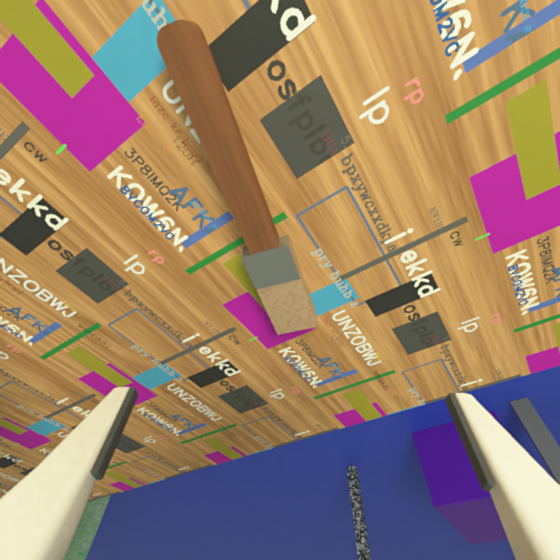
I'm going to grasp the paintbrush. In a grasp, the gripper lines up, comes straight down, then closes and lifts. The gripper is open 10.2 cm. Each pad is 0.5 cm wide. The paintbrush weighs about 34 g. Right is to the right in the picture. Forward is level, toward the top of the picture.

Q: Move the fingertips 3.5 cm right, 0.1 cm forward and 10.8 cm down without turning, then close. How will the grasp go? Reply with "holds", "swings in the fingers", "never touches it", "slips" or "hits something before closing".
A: hits something before closing

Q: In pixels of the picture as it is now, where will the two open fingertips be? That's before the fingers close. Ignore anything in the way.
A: [263, 232] and [436, 233]

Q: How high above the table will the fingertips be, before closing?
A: 0.5 cm

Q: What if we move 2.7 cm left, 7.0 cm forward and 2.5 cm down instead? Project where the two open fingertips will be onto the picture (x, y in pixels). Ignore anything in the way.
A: [5, 150] and [389, 148]

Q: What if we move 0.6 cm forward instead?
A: [132, 378] and [452, 384]
